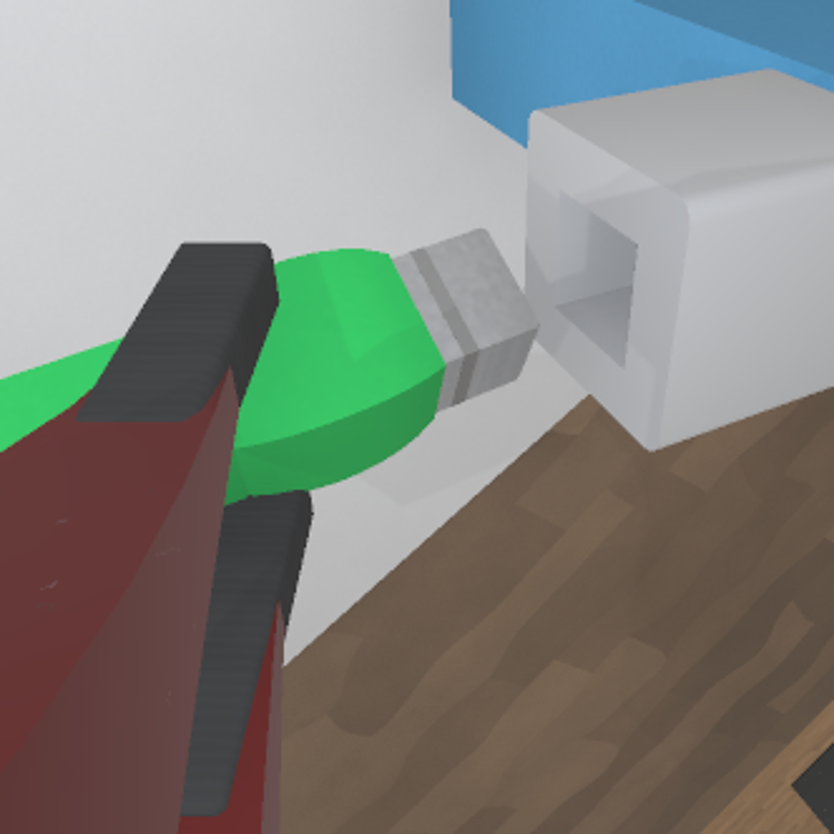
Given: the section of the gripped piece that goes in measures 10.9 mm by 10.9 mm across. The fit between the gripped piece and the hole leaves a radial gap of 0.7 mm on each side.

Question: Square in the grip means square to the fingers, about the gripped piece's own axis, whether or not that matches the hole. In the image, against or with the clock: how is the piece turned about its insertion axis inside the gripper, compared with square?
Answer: with the clock
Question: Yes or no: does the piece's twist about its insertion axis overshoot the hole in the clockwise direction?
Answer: Yes
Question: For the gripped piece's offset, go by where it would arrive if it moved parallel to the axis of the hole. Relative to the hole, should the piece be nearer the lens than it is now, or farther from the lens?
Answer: Nearer
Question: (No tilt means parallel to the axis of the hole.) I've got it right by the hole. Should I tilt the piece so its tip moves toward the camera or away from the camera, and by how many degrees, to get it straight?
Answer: Tip away from the camera, 4°
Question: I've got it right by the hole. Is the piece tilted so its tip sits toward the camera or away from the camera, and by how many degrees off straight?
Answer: Tip toward the camera, 4°
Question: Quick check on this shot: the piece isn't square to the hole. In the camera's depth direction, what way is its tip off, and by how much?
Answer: Toward the camera, 4°
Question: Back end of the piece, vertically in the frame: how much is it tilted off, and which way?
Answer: 5°, down
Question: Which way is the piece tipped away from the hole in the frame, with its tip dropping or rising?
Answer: rising
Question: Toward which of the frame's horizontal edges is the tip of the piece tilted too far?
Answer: Toward the top edge
